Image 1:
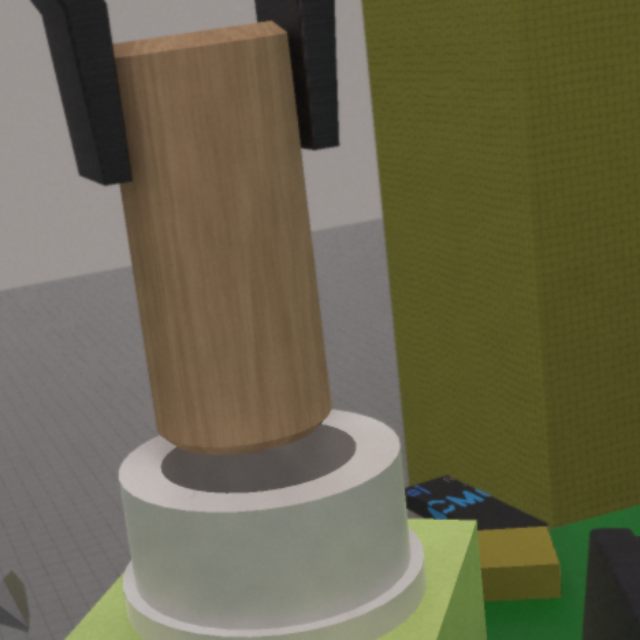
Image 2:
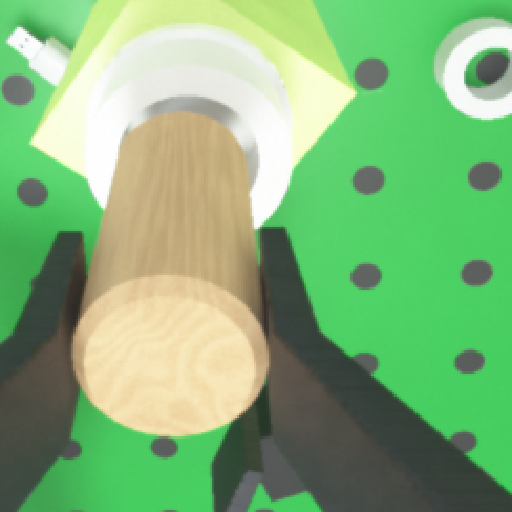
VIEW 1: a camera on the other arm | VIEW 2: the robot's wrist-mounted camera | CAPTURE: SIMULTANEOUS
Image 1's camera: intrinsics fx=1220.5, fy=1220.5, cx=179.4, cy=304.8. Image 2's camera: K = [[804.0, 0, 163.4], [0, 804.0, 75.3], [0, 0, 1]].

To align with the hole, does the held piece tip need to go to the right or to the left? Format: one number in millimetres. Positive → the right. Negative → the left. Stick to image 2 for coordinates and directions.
+1.3
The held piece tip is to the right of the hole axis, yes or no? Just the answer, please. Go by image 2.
No
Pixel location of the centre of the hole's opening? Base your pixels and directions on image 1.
(257, 454)
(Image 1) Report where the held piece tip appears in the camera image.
(245, 427)
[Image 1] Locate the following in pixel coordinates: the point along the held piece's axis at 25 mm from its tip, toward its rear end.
(224, 273)
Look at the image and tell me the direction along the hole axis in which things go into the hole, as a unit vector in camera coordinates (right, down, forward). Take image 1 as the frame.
[0.13, 0.97, 0.22]
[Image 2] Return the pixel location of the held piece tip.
(181, 168)
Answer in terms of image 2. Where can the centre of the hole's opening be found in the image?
(188, 161)
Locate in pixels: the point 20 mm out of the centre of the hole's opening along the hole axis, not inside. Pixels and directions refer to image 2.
(186, 209)
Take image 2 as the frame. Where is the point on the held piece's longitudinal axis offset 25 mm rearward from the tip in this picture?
(177, 231)
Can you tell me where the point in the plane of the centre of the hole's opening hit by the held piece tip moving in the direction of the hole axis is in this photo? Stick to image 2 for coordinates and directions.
(182, 159)
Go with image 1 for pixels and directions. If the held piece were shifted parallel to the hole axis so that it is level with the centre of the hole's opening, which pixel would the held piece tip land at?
(248, 454)
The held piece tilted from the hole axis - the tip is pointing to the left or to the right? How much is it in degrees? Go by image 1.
0°
